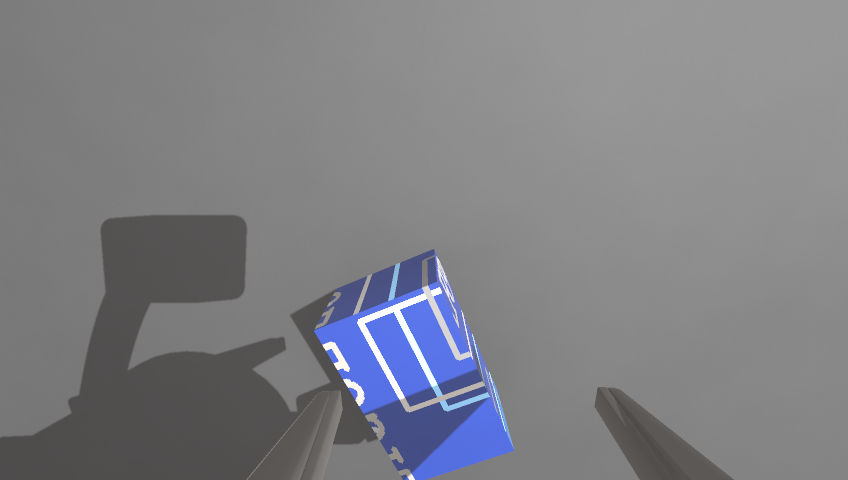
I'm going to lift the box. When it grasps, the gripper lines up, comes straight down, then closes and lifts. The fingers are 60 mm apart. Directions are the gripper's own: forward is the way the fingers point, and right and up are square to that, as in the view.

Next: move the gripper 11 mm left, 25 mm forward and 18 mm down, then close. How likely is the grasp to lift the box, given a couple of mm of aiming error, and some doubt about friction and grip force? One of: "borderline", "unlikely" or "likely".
borderline
